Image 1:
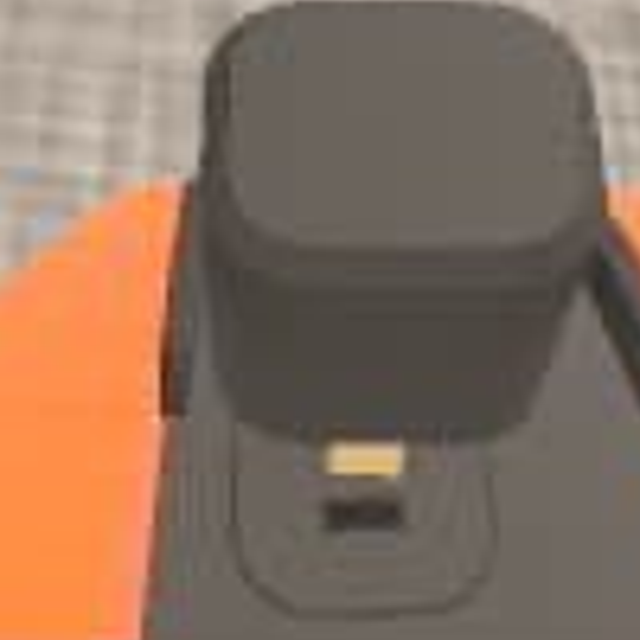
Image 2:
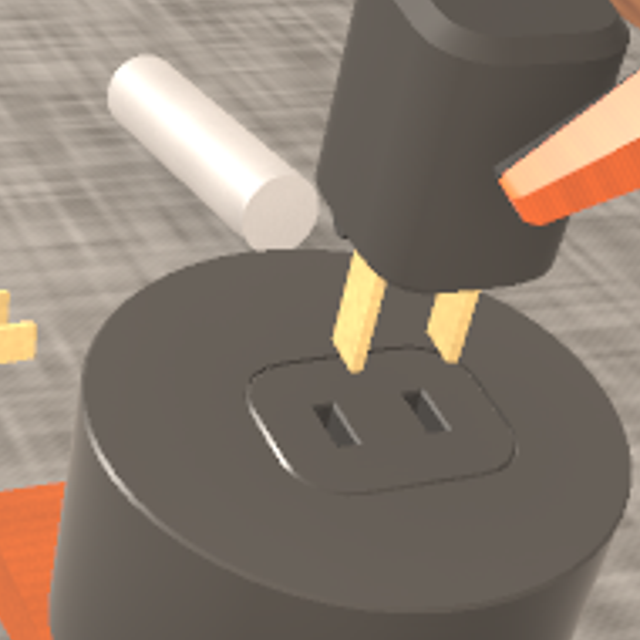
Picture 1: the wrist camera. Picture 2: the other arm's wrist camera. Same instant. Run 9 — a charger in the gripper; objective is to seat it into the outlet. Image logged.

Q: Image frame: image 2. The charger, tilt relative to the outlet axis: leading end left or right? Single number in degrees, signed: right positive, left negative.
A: 0
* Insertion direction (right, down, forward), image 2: [-0.10, 0.69, 0.72]
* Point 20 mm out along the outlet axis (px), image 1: [368, 371]
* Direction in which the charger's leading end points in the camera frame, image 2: [-0.10, 0.69, 0.72]
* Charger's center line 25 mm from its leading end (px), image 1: [378, 285]
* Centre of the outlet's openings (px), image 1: [357, 452]
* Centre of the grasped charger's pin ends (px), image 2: [394, 352]
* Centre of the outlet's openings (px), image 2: [381, 417]
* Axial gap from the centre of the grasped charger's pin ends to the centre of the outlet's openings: 11 mm
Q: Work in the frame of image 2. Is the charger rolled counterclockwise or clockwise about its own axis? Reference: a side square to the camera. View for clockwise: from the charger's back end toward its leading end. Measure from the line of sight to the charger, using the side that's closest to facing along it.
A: Counterclockwise
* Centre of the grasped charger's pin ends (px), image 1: [362, 404]
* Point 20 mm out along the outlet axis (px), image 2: [417, 289]
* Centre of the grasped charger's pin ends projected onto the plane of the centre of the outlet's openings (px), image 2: [375, 418]
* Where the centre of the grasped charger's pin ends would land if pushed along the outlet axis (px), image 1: [356, 444]
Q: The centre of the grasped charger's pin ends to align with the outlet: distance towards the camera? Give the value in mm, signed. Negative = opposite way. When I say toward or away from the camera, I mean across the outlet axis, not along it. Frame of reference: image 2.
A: 0
